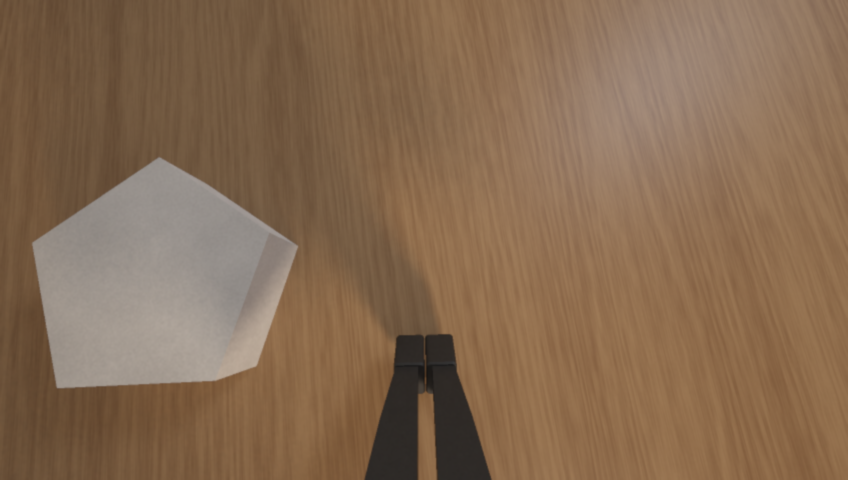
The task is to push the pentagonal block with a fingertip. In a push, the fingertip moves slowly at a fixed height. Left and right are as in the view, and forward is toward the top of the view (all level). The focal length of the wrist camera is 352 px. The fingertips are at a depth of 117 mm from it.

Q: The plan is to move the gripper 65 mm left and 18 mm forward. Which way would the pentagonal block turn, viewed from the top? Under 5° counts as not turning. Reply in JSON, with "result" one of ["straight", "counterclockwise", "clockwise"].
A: {"result": "straight"}

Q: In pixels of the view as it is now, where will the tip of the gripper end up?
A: (234, 293)

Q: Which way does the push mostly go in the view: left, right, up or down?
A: left

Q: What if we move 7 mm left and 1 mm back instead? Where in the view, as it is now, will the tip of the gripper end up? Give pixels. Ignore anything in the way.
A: (402, 352)

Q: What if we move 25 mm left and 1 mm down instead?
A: (349, 348)

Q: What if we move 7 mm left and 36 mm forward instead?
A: (405, 241)
